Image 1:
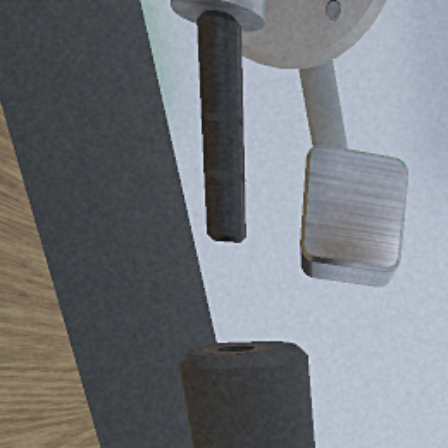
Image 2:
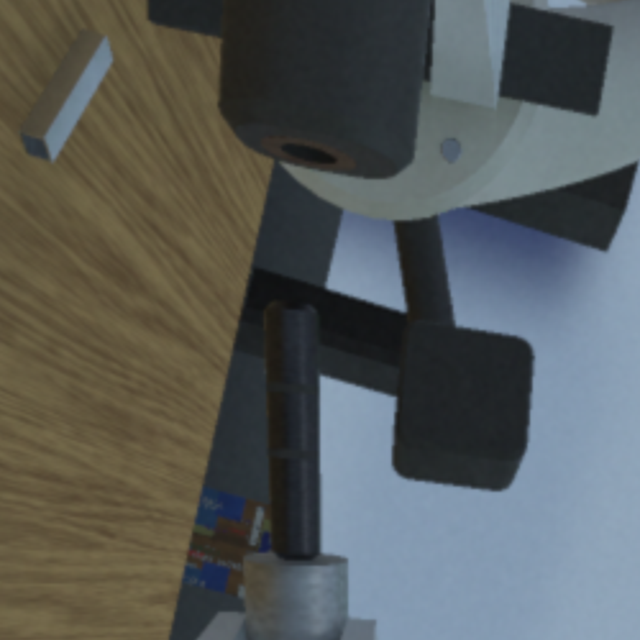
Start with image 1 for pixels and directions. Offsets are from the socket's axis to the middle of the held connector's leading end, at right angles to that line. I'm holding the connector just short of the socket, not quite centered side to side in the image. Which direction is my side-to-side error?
Rightward.
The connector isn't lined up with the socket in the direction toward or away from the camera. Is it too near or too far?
Too far
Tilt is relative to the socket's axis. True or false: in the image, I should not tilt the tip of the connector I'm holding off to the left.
True
